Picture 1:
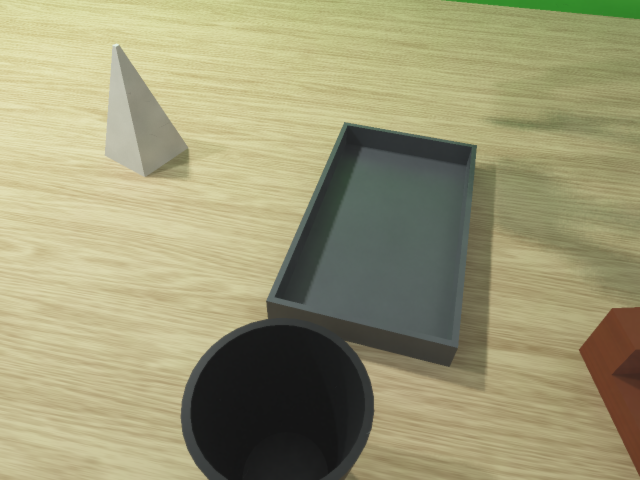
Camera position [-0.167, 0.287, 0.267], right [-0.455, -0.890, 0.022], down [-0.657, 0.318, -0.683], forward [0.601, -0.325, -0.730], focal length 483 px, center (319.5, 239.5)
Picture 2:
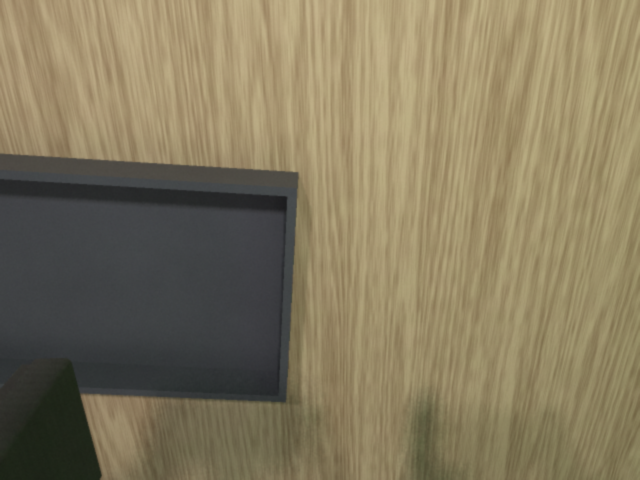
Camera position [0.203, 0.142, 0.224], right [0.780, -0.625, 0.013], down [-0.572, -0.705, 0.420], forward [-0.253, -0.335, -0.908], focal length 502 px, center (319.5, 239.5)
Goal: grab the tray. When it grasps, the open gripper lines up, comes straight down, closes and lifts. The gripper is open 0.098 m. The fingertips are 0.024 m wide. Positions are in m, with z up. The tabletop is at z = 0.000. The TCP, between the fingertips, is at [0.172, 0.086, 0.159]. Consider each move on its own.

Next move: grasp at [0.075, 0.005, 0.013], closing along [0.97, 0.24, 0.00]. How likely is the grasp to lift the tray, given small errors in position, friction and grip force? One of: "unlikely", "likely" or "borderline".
unlikely

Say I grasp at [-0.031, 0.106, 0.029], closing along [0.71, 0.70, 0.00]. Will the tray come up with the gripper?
No

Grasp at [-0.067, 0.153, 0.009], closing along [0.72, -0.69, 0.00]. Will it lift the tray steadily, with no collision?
No

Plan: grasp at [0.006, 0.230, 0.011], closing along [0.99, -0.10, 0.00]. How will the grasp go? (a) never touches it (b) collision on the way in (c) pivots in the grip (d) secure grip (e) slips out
b

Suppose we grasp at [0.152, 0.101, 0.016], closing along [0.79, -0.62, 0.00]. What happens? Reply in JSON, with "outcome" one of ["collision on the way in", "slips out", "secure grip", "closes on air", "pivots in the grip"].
{"outcome": "collision on the way in"}
